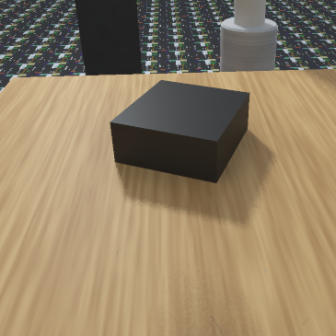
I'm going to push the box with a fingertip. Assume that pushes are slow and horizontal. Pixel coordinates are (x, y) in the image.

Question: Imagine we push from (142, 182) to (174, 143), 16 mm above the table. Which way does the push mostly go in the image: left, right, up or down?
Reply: up

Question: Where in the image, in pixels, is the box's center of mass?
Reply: (185, 125)

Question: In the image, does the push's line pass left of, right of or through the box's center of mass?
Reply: Through it

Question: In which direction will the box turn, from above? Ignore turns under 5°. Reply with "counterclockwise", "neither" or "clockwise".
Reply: neither
